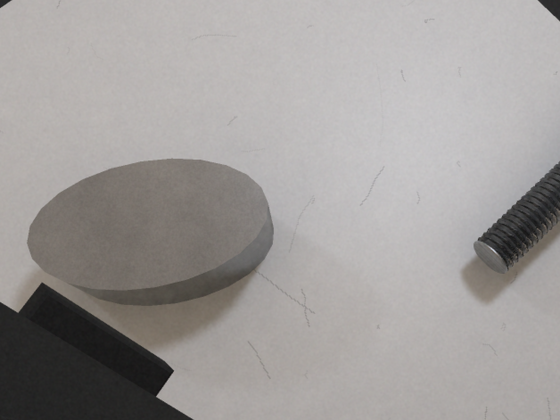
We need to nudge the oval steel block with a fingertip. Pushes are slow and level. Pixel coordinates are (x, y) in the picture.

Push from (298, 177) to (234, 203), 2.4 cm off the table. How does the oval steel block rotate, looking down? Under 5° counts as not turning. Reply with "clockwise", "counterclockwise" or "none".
none
